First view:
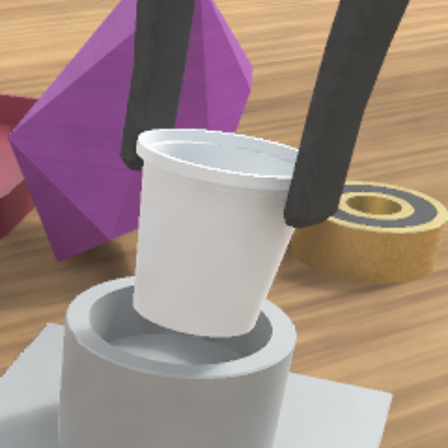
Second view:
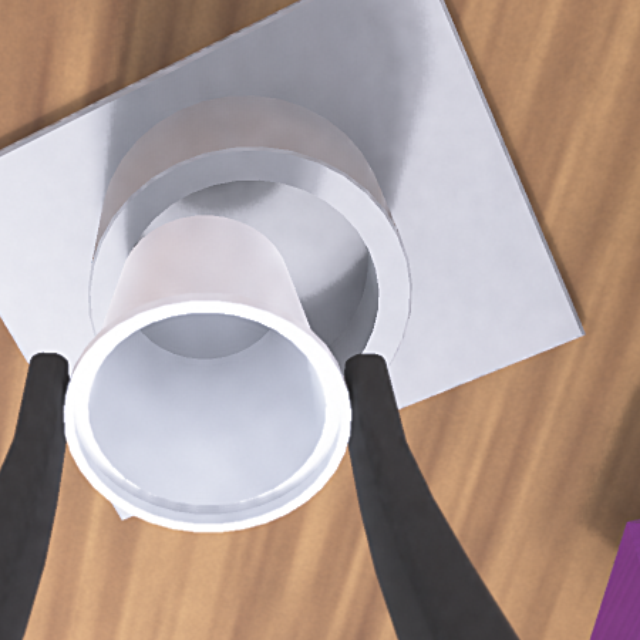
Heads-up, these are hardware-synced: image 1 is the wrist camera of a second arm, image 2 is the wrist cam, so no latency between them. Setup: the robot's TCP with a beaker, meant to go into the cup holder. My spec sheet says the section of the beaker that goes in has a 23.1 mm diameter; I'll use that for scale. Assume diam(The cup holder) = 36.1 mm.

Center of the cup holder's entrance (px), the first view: [179, 320]
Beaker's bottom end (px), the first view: [193, 312]
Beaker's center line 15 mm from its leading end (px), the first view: [211, 235]
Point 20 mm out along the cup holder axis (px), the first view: [193, 223]
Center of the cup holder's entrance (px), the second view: [248, 302]
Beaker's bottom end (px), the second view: [204, 290]
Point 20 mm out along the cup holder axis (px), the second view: [254, 366]
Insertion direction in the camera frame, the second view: [0.09, -0.39, 0.91]
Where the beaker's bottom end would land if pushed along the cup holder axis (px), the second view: [203, 275]
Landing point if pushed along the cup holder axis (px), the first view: [189, 338]

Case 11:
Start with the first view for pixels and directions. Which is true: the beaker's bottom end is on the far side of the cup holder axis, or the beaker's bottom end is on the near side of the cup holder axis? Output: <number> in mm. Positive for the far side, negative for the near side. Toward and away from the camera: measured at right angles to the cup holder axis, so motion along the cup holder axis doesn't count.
-7.0

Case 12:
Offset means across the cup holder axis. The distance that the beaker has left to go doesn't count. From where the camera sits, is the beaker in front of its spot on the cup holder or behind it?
in front

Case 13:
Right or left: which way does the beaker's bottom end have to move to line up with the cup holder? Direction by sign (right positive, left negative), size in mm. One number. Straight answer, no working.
-2.4

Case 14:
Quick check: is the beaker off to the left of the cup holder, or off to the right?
It's off to the right.

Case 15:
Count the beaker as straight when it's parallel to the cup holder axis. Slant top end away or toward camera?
toward

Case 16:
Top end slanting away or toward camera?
away

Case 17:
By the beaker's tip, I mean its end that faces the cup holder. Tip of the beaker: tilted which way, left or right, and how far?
4.7° to the left

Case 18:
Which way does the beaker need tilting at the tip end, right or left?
Right

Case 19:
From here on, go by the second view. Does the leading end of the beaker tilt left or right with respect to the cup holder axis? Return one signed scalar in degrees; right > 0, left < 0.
+0.7

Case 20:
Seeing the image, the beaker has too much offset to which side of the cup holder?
The left

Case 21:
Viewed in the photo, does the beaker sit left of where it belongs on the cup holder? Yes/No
Yes
